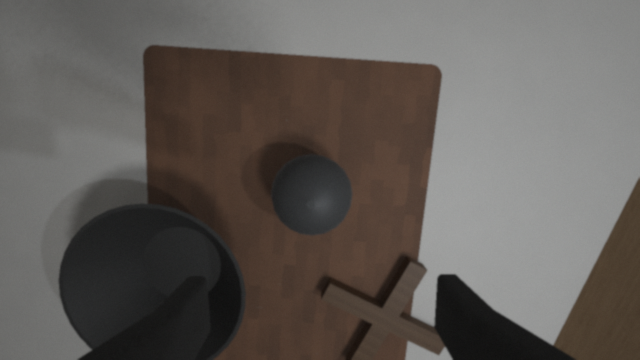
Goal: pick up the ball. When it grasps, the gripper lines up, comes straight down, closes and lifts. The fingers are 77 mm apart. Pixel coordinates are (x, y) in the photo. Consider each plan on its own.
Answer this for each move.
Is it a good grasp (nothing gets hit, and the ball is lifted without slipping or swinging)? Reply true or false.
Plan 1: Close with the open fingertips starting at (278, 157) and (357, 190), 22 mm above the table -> true
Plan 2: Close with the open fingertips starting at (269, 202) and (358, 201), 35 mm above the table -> true
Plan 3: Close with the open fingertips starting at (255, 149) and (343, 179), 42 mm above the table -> false
